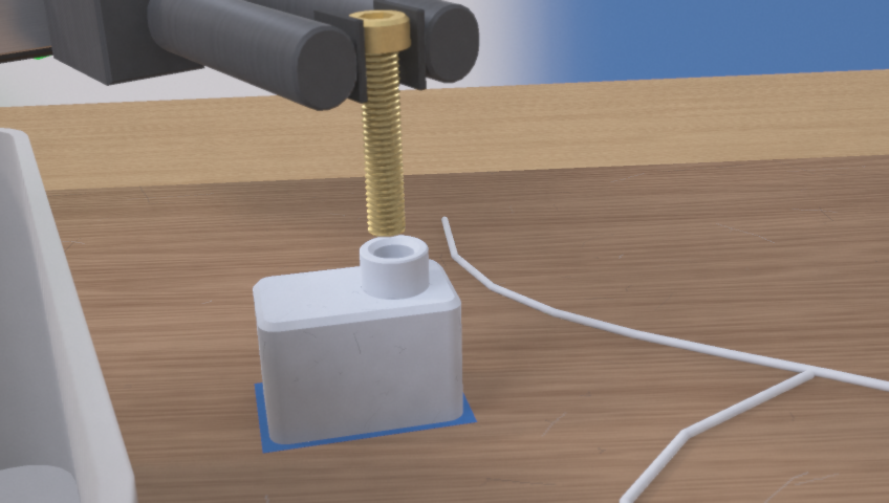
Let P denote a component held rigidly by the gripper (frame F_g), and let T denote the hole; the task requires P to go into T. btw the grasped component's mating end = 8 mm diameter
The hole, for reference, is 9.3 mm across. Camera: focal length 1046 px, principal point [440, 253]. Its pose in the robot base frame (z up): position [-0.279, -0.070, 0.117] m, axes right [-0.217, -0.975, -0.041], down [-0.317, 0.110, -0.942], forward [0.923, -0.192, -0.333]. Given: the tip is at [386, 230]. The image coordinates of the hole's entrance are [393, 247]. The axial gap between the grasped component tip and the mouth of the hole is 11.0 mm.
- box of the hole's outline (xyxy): [373, 239, 414, 256]
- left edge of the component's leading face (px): [368, 231]
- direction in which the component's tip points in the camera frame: [0.02, 0.91, 0.40]
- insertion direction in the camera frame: [0.02, 0.91, 0.40]
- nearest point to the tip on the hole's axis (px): [391, 202]
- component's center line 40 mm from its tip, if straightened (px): [377, 37]
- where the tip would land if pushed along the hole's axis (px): [389, 278]
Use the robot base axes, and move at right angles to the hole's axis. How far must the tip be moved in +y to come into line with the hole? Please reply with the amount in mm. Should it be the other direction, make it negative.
-3.9
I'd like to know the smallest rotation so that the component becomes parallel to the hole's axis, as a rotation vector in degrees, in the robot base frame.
[0, 0, 0]
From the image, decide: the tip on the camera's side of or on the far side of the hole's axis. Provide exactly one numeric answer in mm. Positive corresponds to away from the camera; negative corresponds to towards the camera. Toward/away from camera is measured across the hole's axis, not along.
-16.2
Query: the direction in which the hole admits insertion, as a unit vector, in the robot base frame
[0.08, 0.00, -1.00]
